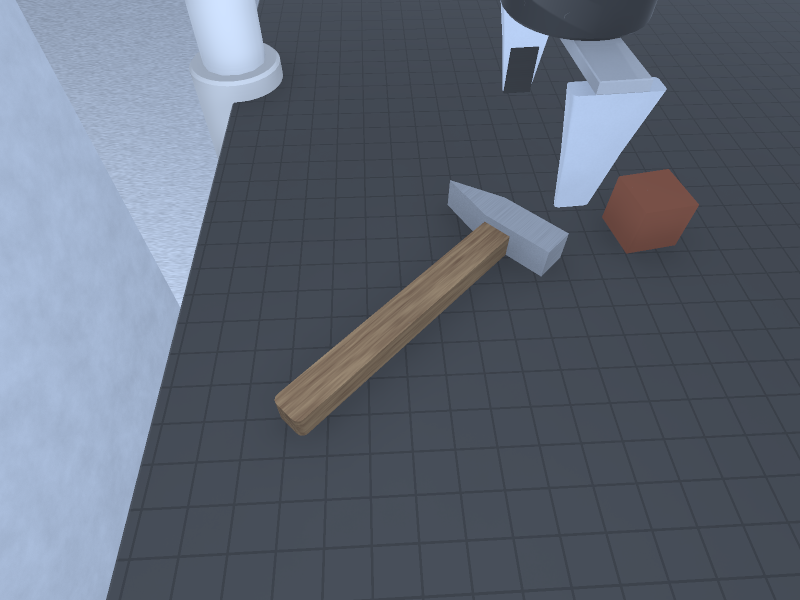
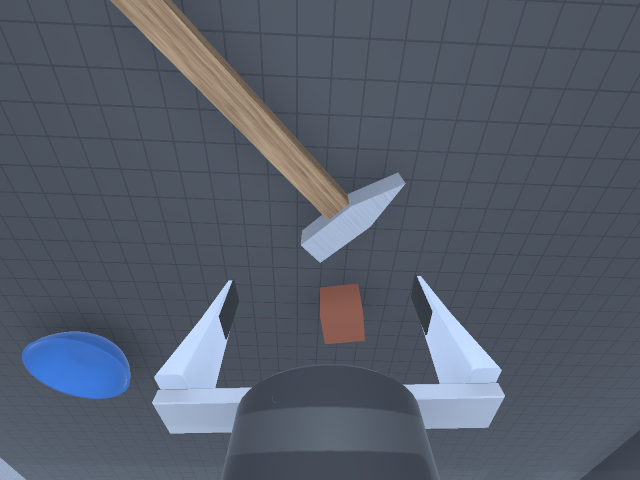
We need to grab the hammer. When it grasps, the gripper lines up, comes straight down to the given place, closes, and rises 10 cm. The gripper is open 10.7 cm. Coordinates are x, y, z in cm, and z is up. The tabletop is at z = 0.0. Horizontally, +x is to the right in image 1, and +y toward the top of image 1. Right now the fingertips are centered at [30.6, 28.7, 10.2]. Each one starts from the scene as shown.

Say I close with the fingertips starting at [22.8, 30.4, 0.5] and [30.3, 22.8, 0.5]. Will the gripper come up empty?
No

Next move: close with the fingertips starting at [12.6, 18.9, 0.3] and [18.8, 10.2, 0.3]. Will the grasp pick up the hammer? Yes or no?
No

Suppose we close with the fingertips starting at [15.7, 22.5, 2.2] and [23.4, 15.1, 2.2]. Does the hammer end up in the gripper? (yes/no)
no

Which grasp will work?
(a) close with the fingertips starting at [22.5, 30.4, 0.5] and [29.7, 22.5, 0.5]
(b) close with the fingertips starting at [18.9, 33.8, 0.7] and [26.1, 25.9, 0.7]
(a)

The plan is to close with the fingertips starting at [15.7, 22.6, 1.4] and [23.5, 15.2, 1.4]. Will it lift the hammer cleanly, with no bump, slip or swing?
No.
